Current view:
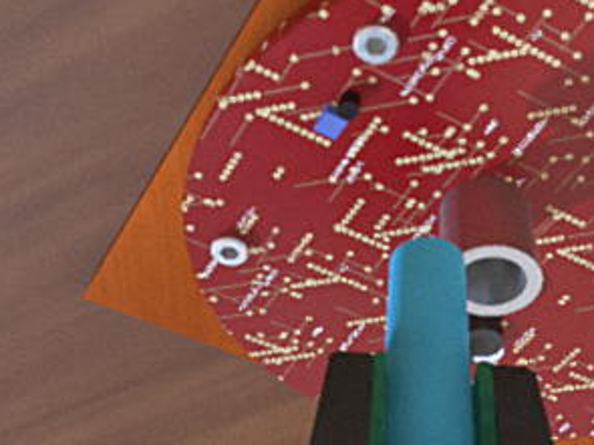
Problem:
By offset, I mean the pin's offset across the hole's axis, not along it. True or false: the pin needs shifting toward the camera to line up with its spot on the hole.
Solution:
False
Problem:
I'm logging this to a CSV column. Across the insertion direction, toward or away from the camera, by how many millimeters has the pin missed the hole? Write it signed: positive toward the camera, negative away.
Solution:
8
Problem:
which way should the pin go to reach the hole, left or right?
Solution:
right
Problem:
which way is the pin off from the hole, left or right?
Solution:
left
